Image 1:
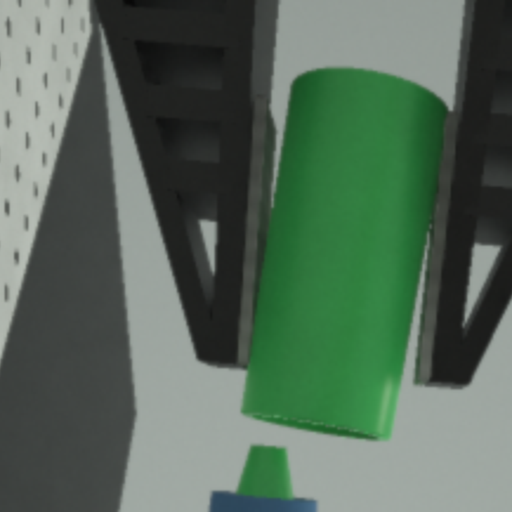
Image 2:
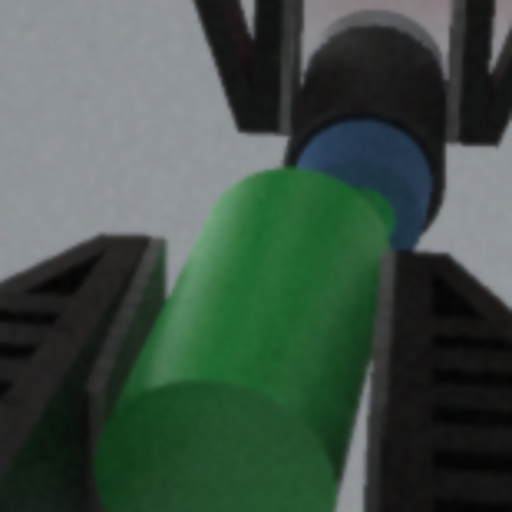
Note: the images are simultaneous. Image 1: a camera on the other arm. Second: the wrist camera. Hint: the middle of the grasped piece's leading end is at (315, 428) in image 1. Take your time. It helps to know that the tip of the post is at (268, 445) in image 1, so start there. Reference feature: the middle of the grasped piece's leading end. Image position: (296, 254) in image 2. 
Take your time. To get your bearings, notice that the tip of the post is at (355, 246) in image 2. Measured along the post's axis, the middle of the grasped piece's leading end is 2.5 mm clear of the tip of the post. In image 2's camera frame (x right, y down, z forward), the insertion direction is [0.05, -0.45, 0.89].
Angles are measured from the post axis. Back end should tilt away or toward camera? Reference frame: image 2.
toward
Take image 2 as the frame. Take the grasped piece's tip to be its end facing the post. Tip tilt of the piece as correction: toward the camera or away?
As correction, the tip should be tilted 3° away from the camera.
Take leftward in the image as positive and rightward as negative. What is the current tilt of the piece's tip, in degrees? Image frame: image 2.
-4°
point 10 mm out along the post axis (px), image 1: (275, 357)
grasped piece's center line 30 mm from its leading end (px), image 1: (361, 155)
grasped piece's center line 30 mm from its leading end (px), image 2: (230, 441)
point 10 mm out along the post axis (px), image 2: (349, 295)
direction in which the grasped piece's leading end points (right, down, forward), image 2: [0.13, -0.48, 0.87]
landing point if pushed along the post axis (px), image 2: (299, 242)
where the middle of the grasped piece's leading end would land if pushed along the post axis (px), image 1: (313, 450)
